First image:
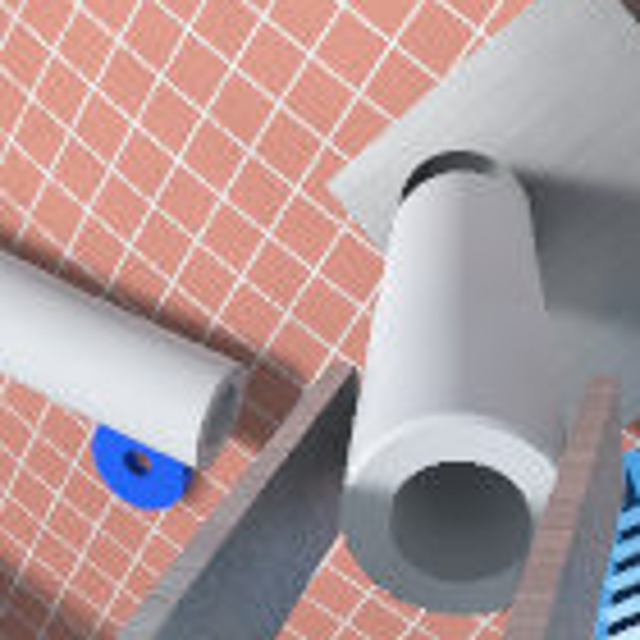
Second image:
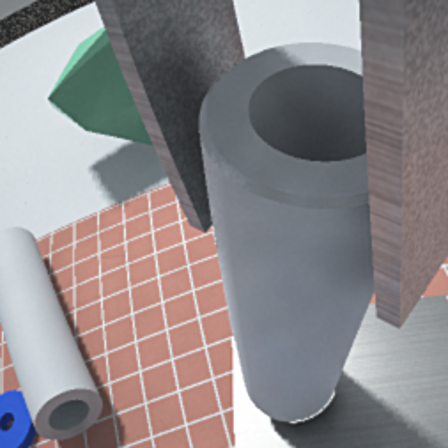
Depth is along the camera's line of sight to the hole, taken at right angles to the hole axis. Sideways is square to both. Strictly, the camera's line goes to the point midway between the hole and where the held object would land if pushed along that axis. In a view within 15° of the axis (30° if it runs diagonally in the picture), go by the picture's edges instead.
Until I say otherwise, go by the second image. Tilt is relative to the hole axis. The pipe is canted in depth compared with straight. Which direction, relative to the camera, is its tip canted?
Away from the camera
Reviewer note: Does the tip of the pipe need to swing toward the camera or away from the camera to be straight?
The tip needs to swing 12° toward the camera.
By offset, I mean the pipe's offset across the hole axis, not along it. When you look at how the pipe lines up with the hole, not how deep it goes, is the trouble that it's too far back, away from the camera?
No
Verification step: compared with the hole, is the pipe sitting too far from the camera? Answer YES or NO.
NO
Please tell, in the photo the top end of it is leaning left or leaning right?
right
